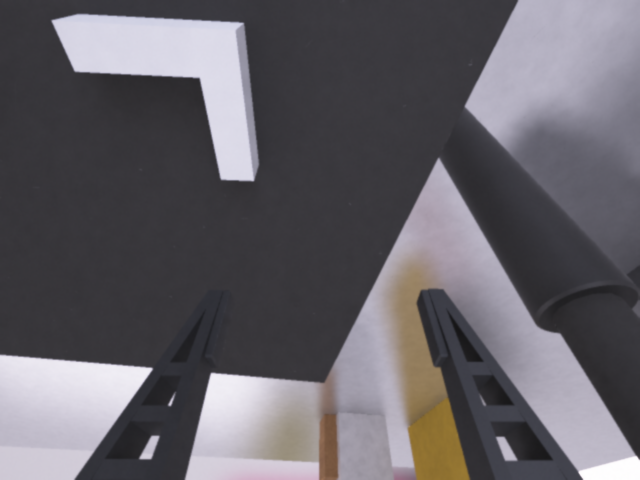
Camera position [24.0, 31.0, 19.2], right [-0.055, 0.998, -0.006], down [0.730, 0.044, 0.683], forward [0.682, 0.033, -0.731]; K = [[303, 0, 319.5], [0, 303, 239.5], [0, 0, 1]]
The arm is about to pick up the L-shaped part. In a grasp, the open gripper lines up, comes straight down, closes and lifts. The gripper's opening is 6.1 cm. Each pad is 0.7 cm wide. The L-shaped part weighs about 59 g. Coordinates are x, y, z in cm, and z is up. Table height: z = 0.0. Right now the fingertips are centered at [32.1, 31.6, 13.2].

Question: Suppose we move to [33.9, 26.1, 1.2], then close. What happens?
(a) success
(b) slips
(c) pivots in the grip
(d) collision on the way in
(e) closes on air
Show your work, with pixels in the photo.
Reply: Open fingertips: [192, 160] and [285, 159]
Their height above the table: 1.2 cm
Way in: clear.
The fingers overlap it by 0.9 cm from their tips.
Width at the pads: 2.1 cm
Once gripped, the pads press on it head-on.
Weight: about 59 g
Center of mass: [194, 84], 4.7 cm horizontally from the middle of where it's gripped
The pads can hold that.
Answer: a
